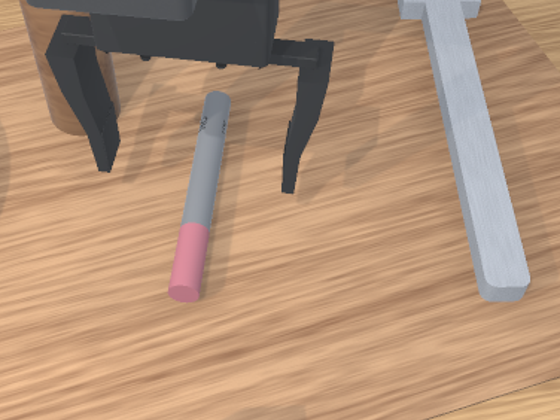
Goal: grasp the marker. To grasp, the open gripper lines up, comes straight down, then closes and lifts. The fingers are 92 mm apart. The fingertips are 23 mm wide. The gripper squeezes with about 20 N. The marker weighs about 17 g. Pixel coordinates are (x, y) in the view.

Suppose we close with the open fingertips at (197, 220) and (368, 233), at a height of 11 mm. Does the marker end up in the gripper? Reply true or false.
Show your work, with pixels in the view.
Way in: a finger hits the marker at (192, 232).
Answer: false
